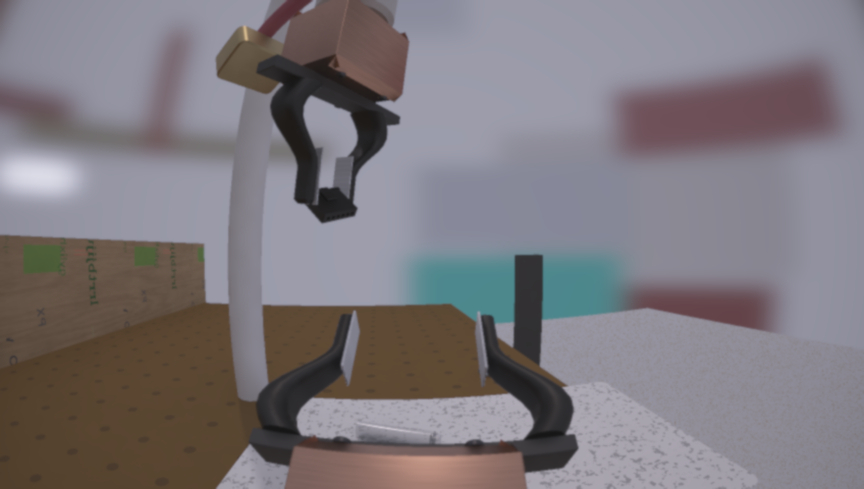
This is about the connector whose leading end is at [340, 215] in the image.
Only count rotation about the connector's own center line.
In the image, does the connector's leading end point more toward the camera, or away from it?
toward
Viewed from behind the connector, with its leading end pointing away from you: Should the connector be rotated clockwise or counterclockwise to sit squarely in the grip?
counterclockwise
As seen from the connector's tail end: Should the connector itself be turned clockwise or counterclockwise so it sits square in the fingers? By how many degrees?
counterclockwise, 17 deg
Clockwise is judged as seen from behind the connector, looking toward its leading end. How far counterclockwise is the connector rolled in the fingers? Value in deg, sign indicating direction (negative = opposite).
-17
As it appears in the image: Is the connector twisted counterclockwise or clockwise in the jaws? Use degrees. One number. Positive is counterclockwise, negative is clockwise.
17
